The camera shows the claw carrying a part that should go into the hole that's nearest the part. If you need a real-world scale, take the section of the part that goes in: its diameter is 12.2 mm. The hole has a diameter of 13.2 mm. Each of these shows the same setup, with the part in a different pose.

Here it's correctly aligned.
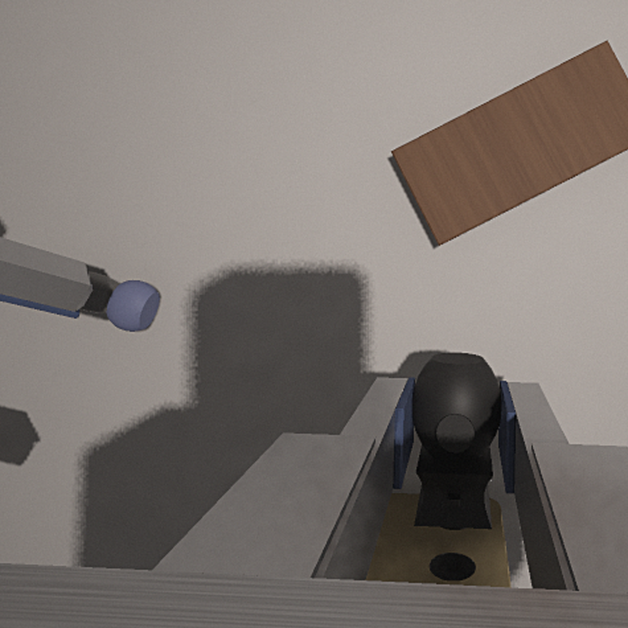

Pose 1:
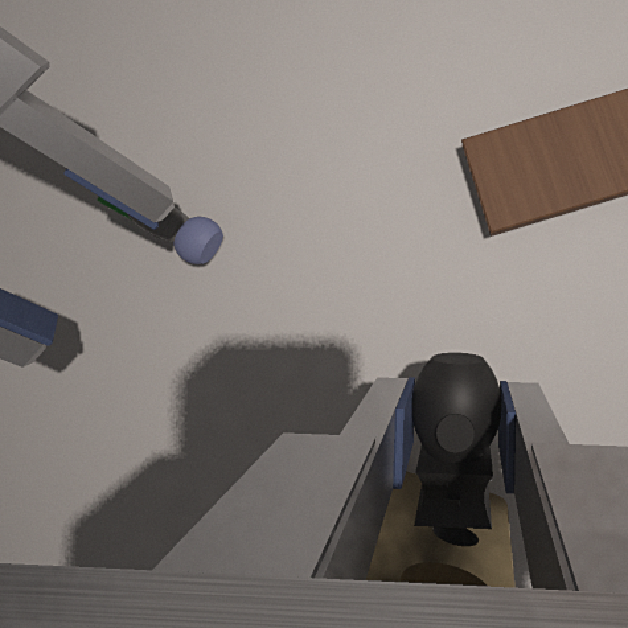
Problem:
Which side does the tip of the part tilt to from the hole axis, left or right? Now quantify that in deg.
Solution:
right, 10°
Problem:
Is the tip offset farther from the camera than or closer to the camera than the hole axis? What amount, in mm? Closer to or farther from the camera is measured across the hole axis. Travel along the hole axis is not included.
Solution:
farther, 1 mm
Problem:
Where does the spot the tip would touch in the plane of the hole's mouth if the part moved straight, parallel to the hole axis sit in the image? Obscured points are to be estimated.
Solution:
(451, 531)

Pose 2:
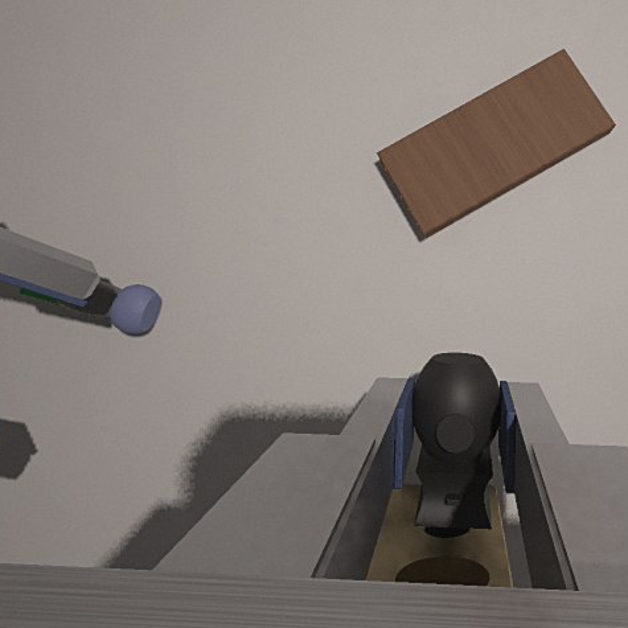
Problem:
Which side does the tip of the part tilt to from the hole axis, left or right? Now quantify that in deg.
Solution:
left, 3°
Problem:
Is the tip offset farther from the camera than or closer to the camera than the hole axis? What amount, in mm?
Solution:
closer, 1 mm
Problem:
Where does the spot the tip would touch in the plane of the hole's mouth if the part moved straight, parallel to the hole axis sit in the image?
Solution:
(453, 529)

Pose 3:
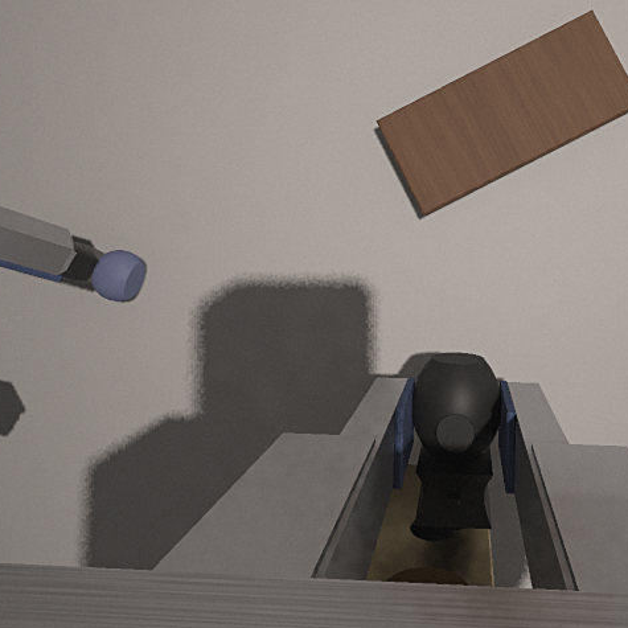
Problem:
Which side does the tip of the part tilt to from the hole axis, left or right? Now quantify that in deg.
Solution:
0°
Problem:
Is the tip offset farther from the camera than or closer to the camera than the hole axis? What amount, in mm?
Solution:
0 mm
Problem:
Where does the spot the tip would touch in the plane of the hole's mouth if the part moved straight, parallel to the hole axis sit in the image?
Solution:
(453, 527)

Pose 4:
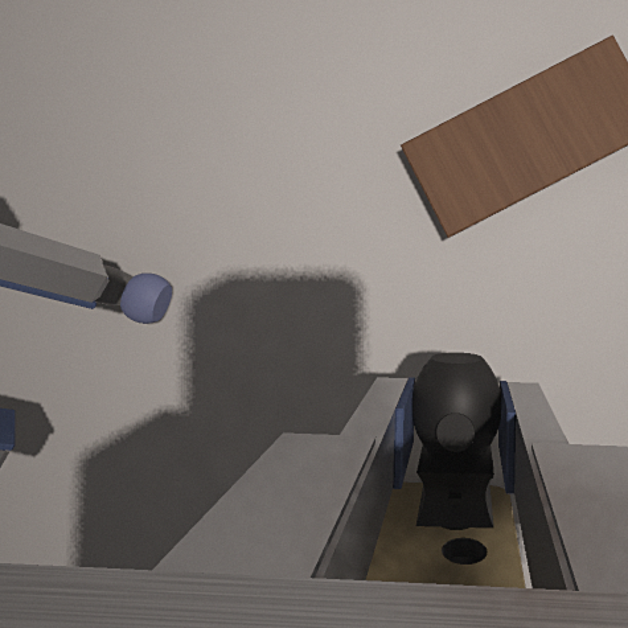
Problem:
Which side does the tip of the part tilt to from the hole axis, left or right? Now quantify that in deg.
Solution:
right, 1°
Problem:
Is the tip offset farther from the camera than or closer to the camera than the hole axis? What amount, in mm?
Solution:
closer, 3 mm
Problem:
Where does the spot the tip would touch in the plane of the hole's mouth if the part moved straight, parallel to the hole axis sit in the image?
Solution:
(454, 556)

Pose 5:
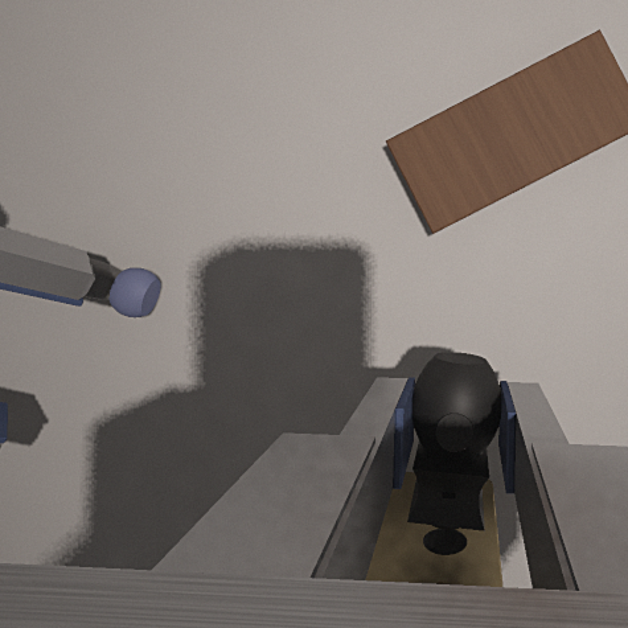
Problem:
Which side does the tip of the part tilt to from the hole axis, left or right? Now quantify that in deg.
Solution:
left, 4°
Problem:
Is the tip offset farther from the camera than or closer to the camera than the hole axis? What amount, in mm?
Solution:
closer, 7 mm
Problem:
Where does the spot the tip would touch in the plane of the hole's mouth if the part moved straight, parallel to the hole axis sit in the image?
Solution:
(445, 556)

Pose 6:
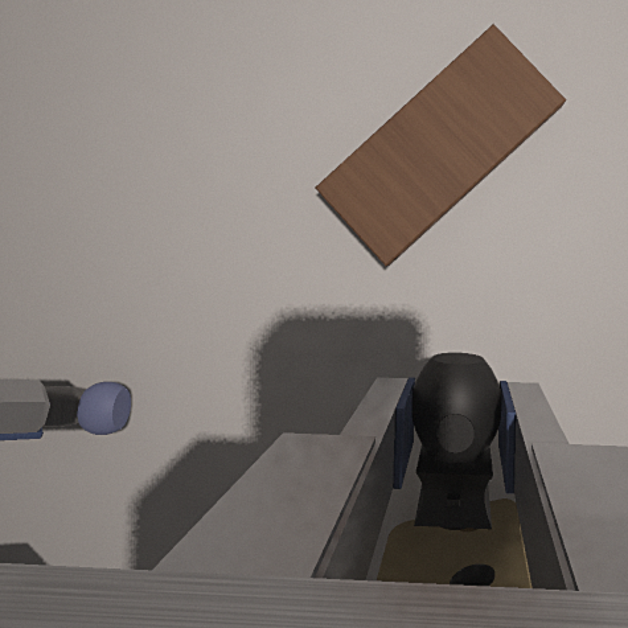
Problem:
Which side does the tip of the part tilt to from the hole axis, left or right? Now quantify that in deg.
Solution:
left, 15°
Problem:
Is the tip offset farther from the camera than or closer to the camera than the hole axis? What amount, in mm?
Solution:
farther, 2 mm
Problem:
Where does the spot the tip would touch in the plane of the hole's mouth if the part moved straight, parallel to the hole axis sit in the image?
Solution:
(467, 575)
